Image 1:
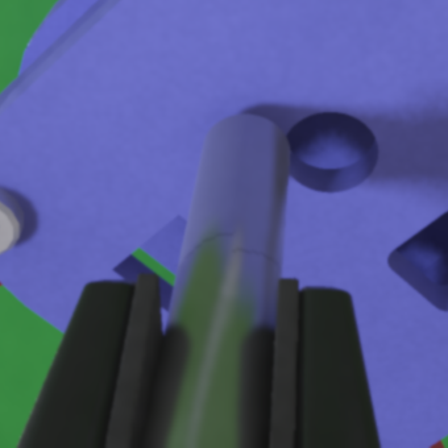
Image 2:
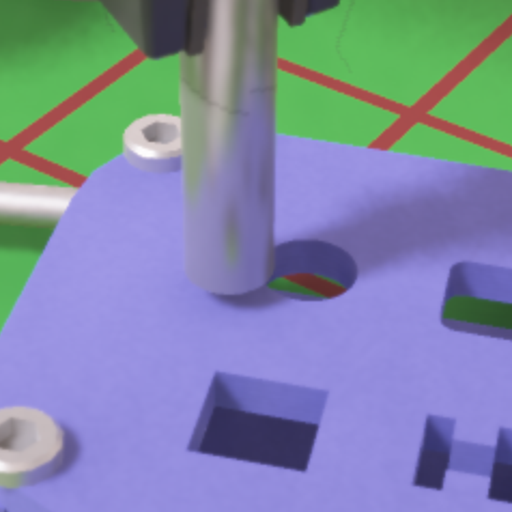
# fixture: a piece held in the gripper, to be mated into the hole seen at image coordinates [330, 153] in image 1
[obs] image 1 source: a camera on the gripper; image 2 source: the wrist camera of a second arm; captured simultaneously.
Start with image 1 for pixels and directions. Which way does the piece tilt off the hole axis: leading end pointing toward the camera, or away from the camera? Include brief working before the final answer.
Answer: If it were straight, the piece would be seen about 33° from end-on
It's seen about 31° from end-on
Its tail end leans 33 - 31 = 2° toward the camera, so its leading end points away from the camera
=> away

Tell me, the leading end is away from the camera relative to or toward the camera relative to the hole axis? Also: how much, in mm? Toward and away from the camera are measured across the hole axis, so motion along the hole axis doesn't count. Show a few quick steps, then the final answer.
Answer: Image 1: leading end at (246, 149), hole at (330, 153)
Image 2: leading end at (229, 271), hole at (308, 269)
Let g be the gap along the axis, d the offset away from image 1's camera, and s the offset to the right in image 1
s ≈ -6.9 mm
In image 1 it looks -0.4 mm out along the axis: 0.55 g + 0.83 d + 0.06 s = -0.4
In image 2 it looks -0.5 mm out along the axis: 0.78 g - 0.52 d + 0.35 s = -0.5
Solving: g = 1.7 mm, d = -1.1 mm
=> toward, 1.1 mm

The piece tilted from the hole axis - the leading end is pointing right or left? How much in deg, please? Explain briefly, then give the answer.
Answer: Leading end at (246, 149)
30 mm back along its center line: (209, 423)
If it were straight, that would be at (214, 437)
The difference has a component of 4.6 px left
At about 17.6 px/mm, that's 4.6 / 17.6 = 0.3 mm
Its tail end leans asin(0.3 / 30) = 1° that way, so its leading end points right
=> right, 1 degree

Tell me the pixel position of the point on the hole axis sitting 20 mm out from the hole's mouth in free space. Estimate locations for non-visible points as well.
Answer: (332, 317)

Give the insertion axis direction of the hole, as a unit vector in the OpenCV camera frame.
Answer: [0.01, -0.48, 0.88]

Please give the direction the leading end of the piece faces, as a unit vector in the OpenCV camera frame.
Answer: [0.02, -0.45, 0.89]

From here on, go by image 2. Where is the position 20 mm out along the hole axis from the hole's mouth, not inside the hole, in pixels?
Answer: (322, 59)

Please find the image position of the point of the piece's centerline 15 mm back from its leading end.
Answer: (228, 110)

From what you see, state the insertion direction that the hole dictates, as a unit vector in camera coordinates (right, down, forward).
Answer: [-0.05, 0.77, 0.64]

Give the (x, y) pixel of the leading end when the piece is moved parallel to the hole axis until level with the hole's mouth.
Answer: (228, 287)

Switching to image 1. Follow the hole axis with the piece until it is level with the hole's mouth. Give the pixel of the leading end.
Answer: (248, 138)

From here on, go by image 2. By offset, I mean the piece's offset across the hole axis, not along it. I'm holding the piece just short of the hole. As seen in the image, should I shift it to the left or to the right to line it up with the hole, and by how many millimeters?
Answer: To the right, 6.4 mm

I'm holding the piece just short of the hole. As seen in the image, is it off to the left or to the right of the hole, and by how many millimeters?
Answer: To the left, 6.4 mm
